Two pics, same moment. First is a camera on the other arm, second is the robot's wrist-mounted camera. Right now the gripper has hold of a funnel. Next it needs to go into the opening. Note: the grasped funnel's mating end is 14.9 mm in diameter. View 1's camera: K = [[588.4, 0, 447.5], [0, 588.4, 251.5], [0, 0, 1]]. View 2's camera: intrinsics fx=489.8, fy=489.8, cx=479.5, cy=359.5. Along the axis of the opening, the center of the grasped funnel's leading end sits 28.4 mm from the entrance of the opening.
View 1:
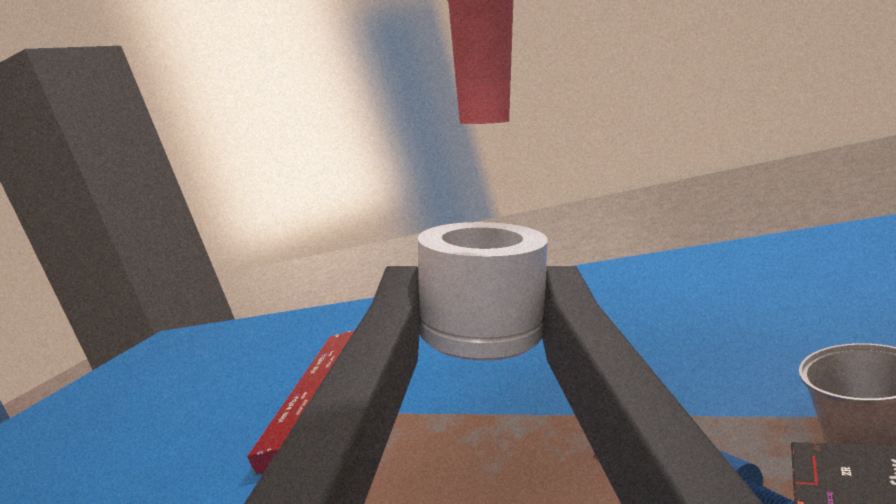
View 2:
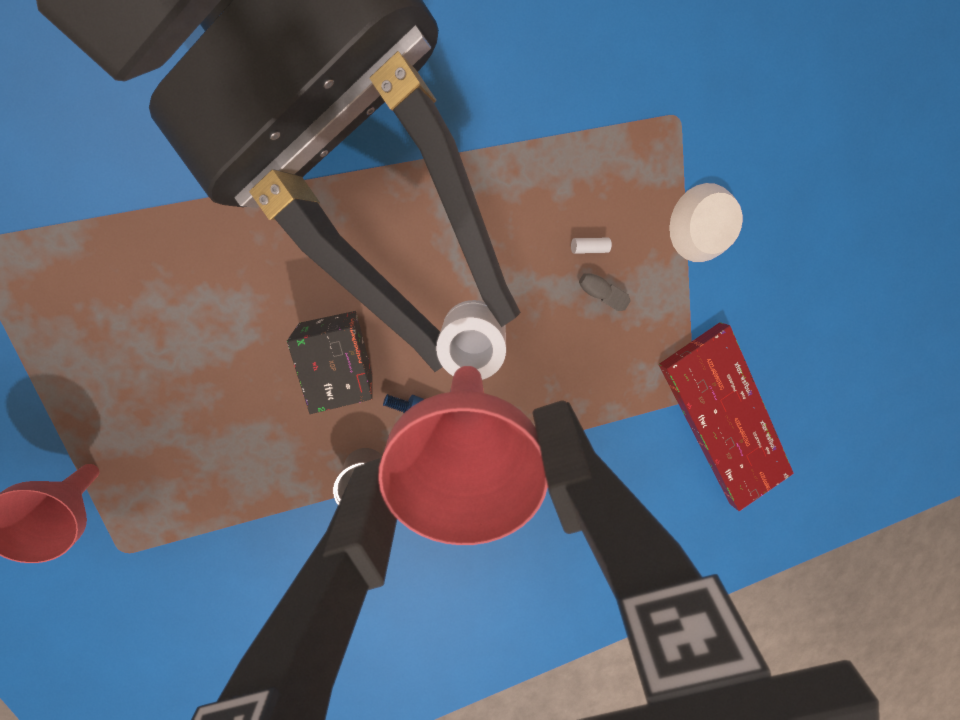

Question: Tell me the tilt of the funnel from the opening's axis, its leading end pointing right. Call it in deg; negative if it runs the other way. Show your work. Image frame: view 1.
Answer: Leading end at x=484, y=122
20 mm back along its center line: x=481, y=34
If it were straight, that would be at x=485, y=33
The difference has a component of 4.1 px left
At about 4.34 px/mm, that's 4.1 / 4.34 = 0.9 mm
Its tail end leans asin(0.9 / 20) = 3° that way, so its leading end points right
Final answer: +3
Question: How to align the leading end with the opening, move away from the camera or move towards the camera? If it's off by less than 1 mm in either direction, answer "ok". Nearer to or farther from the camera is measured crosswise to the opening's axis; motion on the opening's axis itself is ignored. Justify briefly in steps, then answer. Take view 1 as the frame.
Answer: View 1: leading end at x=484, y=122, opening at x=482, y=237
View 2: leading end at x=467, y=378, opening at x=471, y=350
Let g be the gap along the axis, d the offset away from view 1's camera, and s the offset to the right in view 1
s ≈ 0.0 mm
In view 1 it looks 27.6 mm out along the axis: 0.97 g + 0.26 d = 27.6
In view 2 it looks 0.3 mm across the axis (right is positive): 0.67 d - 0.75 s = 0.3
Solving: g = 28.3 mm, d = 0.4 mm
Final answer: ok
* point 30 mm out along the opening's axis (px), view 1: x=484, y=116
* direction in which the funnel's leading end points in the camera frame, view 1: [0.05, 0.96, 0.26]
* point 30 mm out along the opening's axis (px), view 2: x=466, y=379
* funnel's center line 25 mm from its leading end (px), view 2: x=466, y=409
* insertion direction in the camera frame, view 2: [0.05, -0.42, 0.91]
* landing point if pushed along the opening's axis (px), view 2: x=471, y=351
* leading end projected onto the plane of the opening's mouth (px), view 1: x=482, y=236
